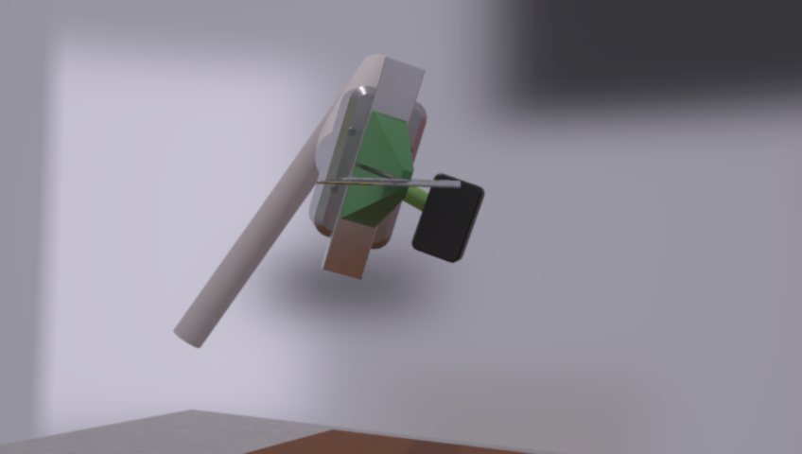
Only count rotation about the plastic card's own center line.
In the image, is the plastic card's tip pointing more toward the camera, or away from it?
toward

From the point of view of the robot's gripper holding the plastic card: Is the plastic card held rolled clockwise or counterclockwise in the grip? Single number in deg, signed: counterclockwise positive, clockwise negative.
-15

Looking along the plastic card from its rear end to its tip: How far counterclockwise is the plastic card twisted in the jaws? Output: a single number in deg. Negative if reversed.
-15

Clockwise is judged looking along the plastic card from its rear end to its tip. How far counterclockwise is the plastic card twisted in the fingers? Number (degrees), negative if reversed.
-15

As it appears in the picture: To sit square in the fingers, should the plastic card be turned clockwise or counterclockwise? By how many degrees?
15° clockwise
